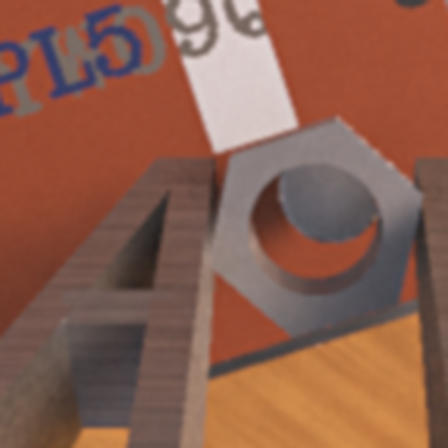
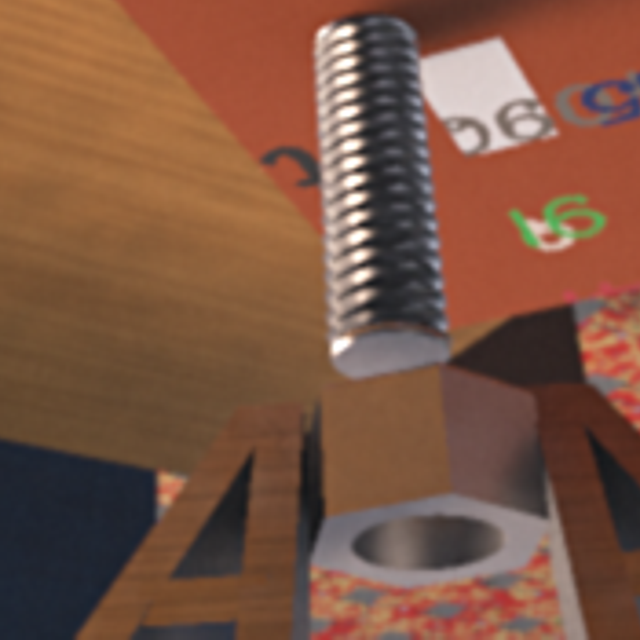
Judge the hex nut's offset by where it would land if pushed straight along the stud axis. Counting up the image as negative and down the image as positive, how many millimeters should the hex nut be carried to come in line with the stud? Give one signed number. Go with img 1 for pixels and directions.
-1.4 mm

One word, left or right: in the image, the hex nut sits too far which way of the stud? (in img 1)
left

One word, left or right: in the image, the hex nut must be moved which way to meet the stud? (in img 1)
right

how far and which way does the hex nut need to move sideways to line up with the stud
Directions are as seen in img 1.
1.3 mm right
